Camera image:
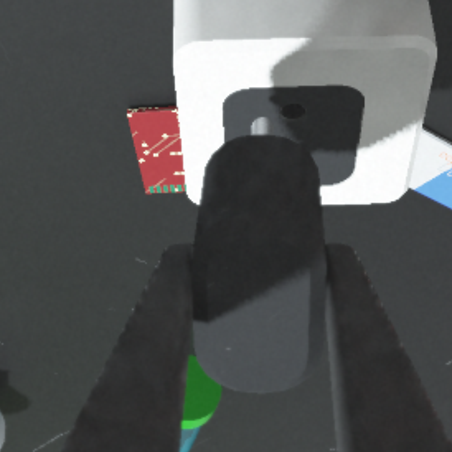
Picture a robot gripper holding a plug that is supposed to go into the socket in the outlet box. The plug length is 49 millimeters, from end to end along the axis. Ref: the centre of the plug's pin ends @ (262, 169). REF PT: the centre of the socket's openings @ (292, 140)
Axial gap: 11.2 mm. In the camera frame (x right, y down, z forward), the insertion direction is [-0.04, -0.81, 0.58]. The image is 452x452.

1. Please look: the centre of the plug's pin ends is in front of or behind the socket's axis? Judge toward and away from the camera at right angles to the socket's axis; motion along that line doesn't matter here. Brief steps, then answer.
Tip at (262, 169), socket at (292, 140)
Gap along the axis ≈ 11.2 mm
Pushed straight in, it lands at (260, 124)
Its miss has a component of 17.9 px toward the viewer
Scale that way ≈ 2.87 px/mm
Offset = 17.9 / 2.87 = 6.2 mm
Final answer: in front

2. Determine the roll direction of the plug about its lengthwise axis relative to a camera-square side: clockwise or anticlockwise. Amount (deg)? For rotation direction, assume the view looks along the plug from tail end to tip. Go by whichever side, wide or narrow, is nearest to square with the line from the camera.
anticlockwise, 1 degree

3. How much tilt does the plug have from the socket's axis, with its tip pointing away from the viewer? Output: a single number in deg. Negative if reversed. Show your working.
If it were straight, the plug would be seen about 55° from end-on
It's seen about 28° from end-on
Its tail end leans 55 - 28 = 27° toward the viewer, so its tip points away from the viewer
Final answer: 27

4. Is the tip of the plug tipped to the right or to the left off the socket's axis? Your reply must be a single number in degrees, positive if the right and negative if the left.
2
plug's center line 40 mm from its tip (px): (259, 283)
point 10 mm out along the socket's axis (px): (294, 179)
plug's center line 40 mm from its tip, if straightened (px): (271, 353)
